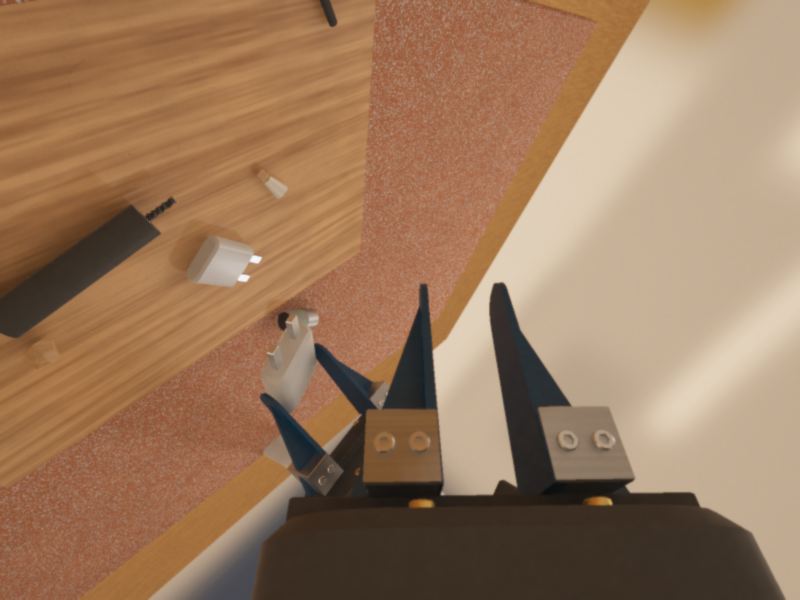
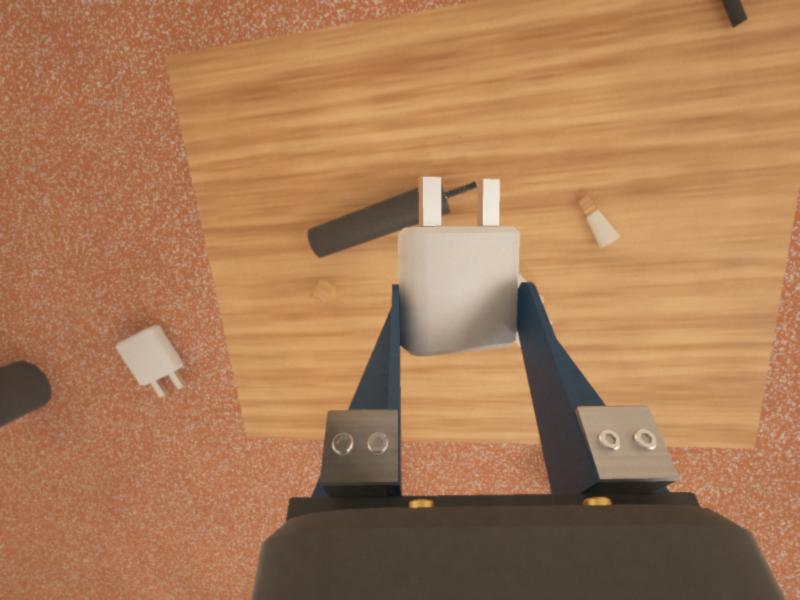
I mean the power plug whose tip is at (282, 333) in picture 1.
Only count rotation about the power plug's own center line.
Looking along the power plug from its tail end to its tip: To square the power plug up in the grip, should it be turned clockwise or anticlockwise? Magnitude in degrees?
18 degrees anticlockwise

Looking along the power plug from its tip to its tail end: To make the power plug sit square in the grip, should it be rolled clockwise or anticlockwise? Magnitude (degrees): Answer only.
18 degrees clockwise

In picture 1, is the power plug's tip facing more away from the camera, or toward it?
Toward
